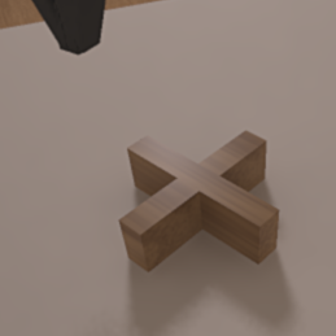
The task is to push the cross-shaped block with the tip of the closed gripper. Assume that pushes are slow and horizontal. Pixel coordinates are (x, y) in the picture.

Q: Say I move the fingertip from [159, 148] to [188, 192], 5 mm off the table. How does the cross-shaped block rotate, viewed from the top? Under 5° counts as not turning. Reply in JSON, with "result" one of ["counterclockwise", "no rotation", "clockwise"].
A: {"result": "counterclockwise"}
